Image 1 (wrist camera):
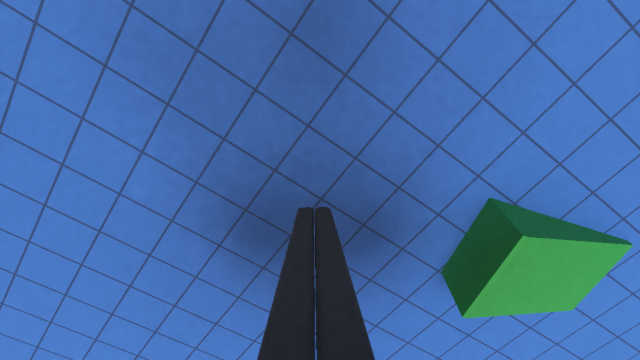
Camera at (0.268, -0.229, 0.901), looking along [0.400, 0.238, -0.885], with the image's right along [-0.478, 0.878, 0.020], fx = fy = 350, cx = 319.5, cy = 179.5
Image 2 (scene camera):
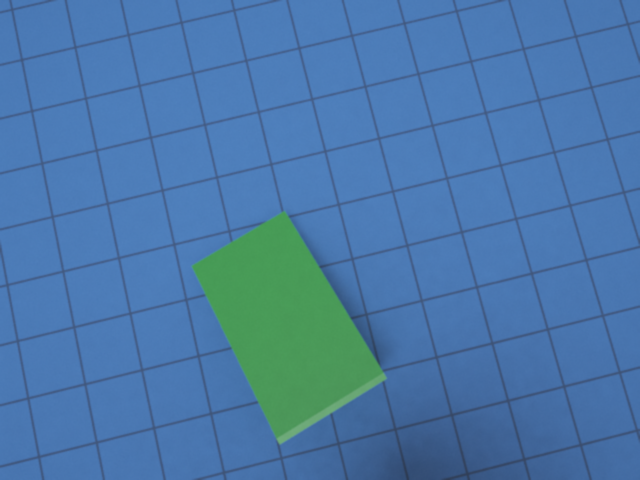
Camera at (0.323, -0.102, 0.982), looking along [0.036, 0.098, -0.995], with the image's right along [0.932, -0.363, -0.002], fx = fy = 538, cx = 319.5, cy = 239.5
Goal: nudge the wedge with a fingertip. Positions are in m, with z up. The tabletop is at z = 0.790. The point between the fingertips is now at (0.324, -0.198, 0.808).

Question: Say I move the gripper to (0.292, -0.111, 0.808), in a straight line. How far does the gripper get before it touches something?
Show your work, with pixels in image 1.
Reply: Path of the gripper's tip: (314, 220) to (580, 249)
Height above the table: 0.018 m to 0.018 m
After 0.058 m, a finger hits the wedge at (506, 260).
Answer: About 0.058 m

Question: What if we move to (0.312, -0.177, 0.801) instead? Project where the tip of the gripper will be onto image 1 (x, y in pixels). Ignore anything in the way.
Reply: (386, 207)

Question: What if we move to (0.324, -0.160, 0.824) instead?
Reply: (424, 299)
